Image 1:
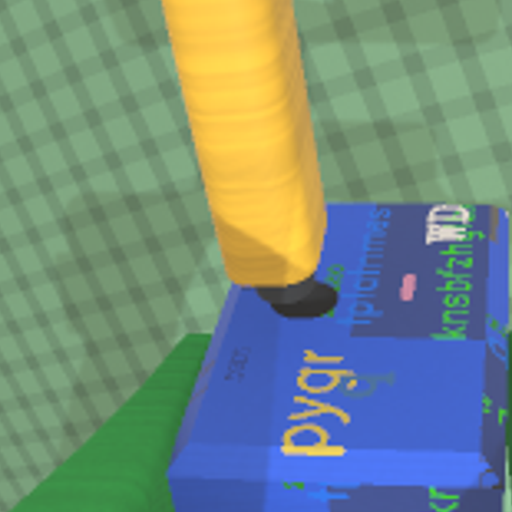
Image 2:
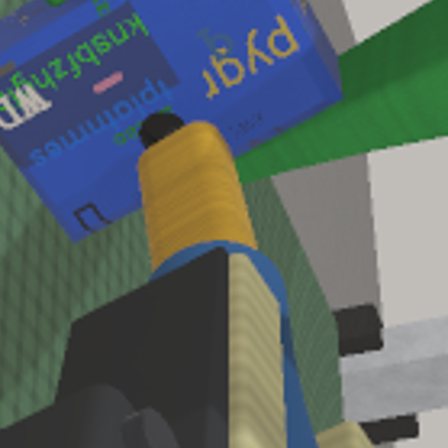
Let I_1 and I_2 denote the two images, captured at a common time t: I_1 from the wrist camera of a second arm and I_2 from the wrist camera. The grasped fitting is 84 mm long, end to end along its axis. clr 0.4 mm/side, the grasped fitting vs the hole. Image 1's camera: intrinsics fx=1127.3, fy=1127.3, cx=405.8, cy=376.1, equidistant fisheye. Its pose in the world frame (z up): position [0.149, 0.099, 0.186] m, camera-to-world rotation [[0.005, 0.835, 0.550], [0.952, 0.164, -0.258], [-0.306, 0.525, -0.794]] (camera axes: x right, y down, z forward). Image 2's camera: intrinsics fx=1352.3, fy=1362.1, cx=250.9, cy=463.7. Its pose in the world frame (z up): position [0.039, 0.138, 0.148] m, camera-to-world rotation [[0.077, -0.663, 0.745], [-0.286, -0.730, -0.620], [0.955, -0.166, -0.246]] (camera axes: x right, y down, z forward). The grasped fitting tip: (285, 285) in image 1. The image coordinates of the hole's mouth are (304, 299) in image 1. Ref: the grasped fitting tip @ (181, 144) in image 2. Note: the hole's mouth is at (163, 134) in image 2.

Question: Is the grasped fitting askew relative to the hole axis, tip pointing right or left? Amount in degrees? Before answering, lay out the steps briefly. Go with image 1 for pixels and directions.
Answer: Tip at (285, 285)
20 mm back along its center line: (248, 101)
If it were straight, that would be at (264, 88)
The difference has a component of 16.6 px left
At about 12.02 px/mm, that's 16.6 / 12.02 = 1.4 mm
Its tail end leans asin(1.4 / 20) = 4° that way, so its tip points right
Answer: Right, 4 degrees
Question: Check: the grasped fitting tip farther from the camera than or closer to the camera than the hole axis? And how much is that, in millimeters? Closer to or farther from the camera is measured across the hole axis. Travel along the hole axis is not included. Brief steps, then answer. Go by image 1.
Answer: Image 1: tip at (285, 285), hole at (304, 299)
Image 2: tip at (181, 144), hole at (163, 134)
Let g be the gap along the axis, d the offset away from image 1's camera, and s the offset to the right in image 1
s ≈ -1.6 mm
In image 1 it looks 1.5 mm out along the axis: 0.83 g + 0.56 d + 0.01 s = 1.5
In image 2 it looks 2.4 mm across the axis (right is positive): -0.66 d - 0.75 s = 2.4
Solving: g = 3.1 mm, d = -1.8 mm
Answer: Closer, 1.8 mm
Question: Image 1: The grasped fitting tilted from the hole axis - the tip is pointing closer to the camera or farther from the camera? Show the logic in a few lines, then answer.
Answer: If it were straight, the grasped fitting would be seen about 57° from end-on
It's seen about 51° from end-on
Its tail end leans 57 - 51 = 6° closer to the camera, so its tip points farther from the camera
Answer: Farther
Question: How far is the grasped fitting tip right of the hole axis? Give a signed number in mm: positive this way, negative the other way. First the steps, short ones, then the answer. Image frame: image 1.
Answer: Tip at (285, 285), hole at (304, 299)
Gap along the axis ≈ 3.1 mm
Pushed straight in, it lands at (288, 312)
Its miss has a component of 17.1 px left
Scale that way ≈ 10.47 px/mm
Offset = 17.1 / 10.47 = 1.6 mm
Answer: -1.6
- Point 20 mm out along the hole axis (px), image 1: (285, 110)
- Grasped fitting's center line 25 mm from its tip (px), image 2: (200, 239)
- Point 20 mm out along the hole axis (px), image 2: (157, 209)
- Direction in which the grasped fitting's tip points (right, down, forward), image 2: [-0.13, -0.63, 0.77]
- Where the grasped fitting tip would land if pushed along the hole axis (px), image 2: (181, 134)
